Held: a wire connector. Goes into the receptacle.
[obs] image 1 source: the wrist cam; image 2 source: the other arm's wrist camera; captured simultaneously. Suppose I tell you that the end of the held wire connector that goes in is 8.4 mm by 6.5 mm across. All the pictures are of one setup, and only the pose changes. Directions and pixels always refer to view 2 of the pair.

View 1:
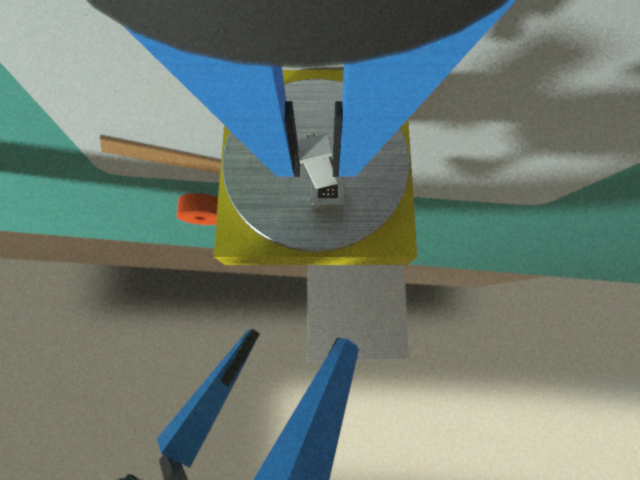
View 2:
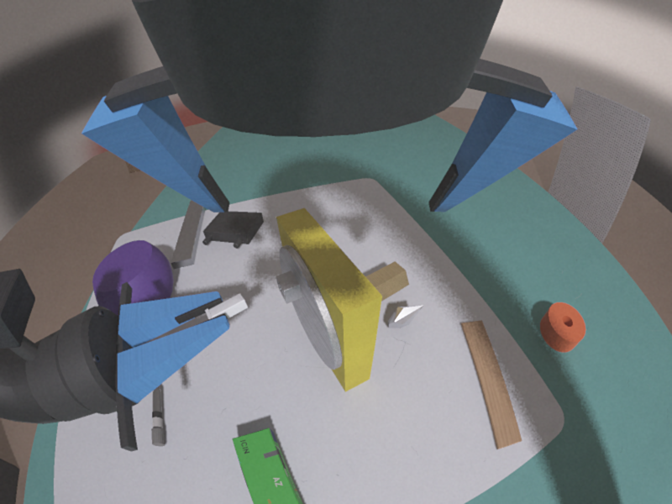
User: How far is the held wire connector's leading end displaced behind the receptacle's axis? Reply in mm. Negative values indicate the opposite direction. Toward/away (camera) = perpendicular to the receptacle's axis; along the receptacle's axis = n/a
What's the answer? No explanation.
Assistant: -4.0

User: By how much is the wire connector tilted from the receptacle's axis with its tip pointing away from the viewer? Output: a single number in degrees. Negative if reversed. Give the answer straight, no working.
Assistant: +6

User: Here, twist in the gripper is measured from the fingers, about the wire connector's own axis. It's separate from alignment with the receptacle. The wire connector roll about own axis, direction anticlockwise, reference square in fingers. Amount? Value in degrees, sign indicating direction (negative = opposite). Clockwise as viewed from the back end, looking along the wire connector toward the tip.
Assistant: +11

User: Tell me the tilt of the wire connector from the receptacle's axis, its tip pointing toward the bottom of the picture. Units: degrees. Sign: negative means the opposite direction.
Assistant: -7

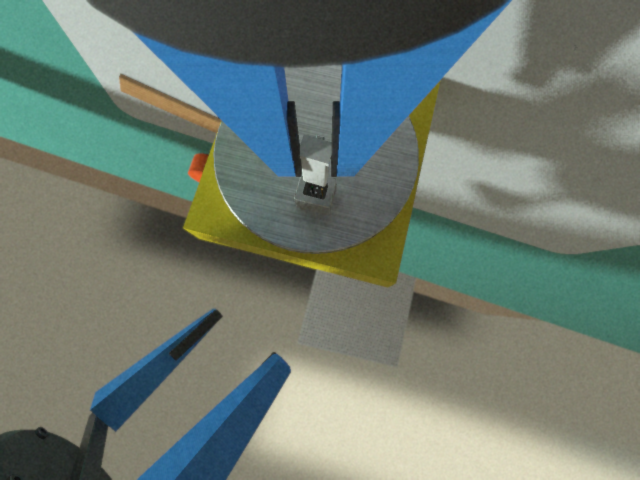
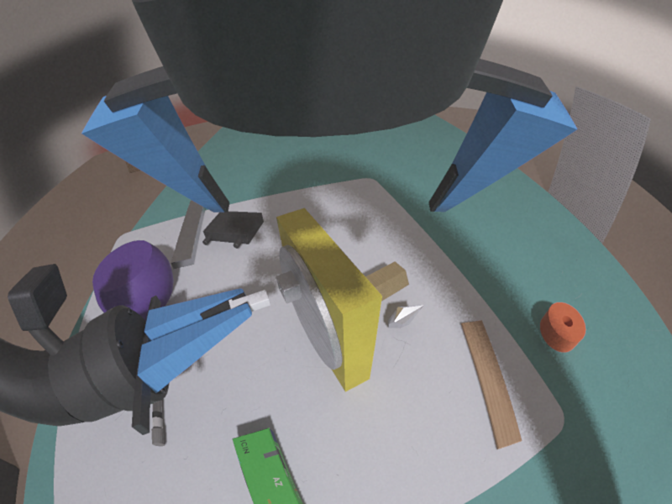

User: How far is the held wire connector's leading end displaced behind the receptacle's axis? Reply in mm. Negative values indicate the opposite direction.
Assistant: +1.3

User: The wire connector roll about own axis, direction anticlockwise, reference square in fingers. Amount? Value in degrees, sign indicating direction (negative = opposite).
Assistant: -17

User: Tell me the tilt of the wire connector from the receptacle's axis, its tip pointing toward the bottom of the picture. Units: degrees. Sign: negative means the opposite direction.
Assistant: +2

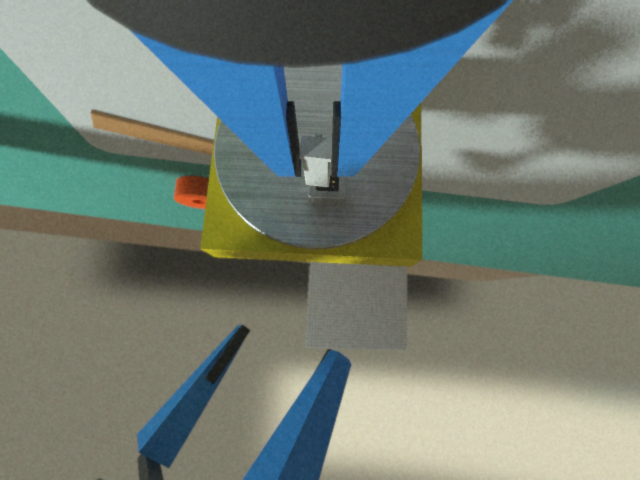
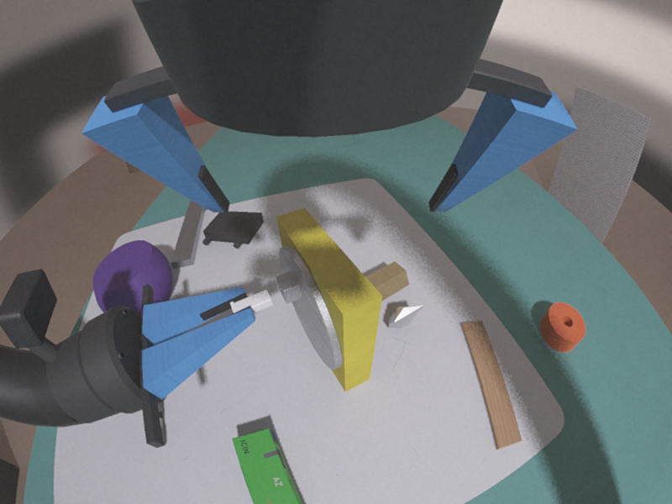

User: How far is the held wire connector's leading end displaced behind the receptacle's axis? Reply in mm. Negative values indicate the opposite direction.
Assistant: -3.4

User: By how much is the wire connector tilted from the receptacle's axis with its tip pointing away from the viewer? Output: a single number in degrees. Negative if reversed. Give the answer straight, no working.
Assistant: -1

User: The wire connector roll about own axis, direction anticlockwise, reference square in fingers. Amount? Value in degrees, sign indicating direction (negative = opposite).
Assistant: -7

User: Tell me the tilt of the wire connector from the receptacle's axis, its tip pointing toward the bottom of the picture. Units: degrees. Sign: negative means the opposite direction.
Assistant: -1

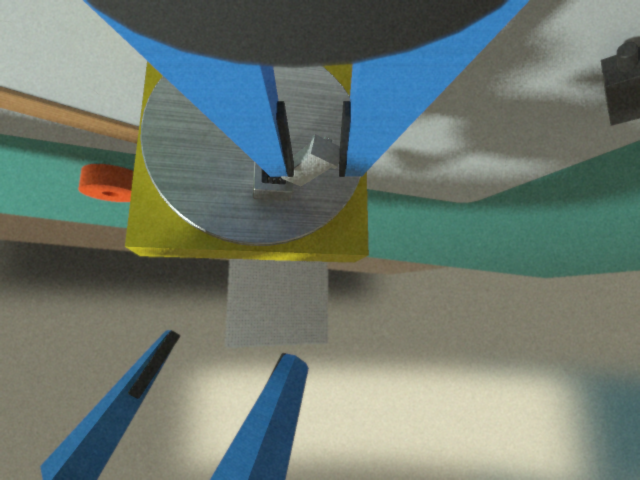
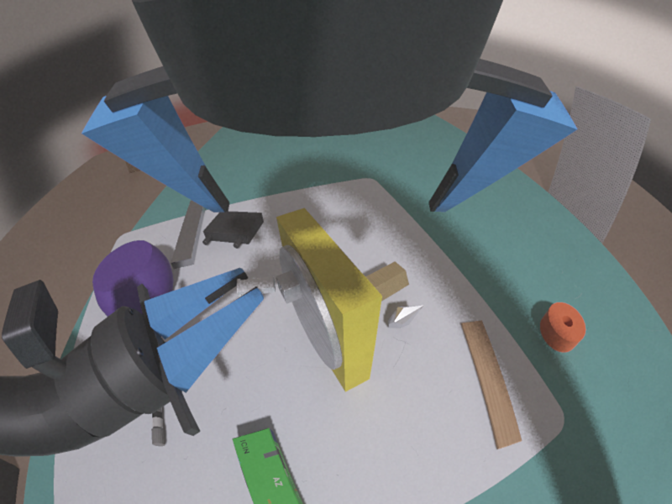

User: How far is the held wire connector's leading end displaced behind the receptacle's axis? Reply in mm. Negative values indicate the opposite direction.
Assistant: +4.4

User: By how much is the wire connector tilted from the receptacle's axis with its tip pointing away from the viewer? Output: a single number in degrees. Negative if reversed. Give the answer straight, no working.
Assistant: -13

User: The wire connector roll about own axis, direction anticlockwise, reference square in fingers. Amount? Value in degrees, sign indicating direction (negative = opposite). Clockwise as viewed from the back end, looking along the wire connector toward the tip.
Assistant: -12

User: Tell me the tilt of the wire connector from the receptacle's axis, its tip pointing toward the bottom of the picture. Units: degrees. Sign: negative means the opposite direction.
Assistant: +14

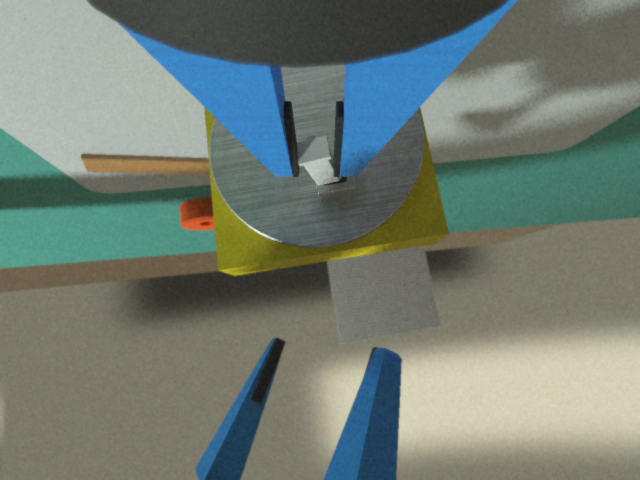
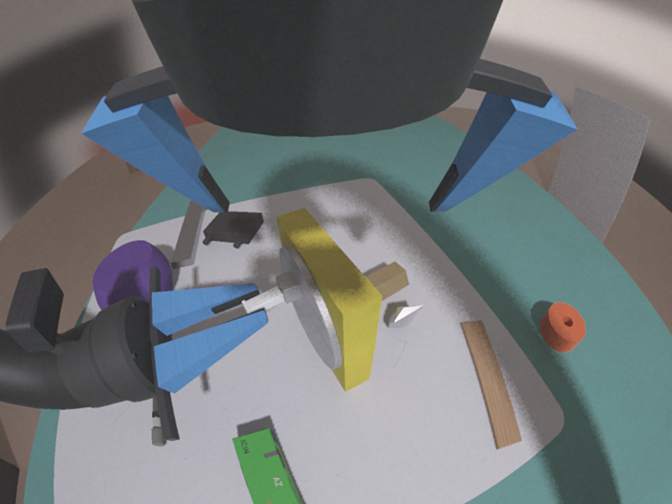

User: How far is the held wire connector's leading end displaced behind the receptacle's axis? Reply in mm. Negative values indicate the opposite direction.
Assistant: -1.7

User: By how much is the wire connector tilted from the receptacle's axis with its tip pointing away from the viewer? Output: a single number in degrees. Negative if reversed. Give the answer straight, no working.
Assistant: +5

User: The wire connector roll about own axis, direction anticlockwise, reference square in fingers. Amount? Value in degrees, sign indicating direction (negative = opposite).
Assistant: +10

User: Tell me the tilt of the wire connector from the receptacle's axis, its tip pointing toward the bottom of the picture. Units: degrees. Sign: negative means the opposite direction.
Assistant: -5
